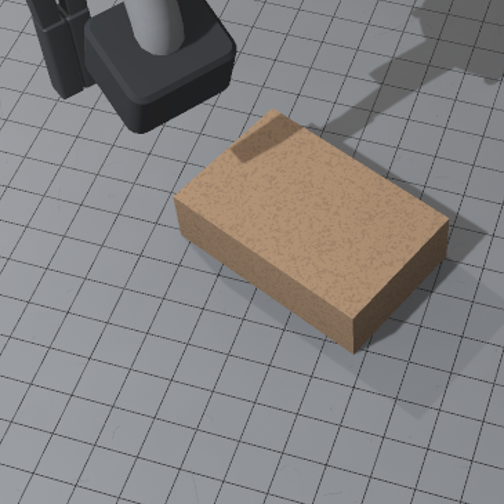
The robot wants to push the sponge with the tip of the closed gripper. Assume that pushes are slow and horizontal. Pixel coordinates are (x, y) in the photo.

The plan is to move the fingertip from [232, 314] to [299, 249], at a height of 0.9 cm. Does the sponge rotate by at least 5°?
No
